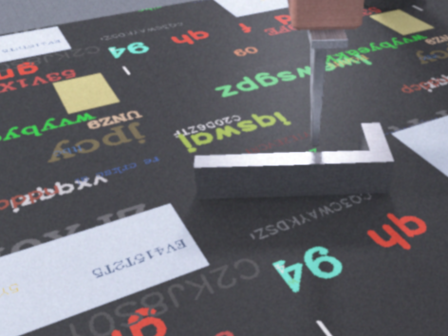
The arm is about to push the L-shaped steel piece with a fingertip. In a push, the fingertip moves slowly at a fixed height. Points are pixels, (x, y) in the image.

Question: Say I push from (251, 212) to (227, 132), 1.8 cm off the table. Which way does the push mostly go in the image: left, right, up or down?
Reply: up

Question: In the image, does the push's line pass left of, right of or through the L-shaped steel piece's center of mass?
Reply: Left of it

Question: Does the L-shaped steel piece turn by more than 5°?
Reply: Yes
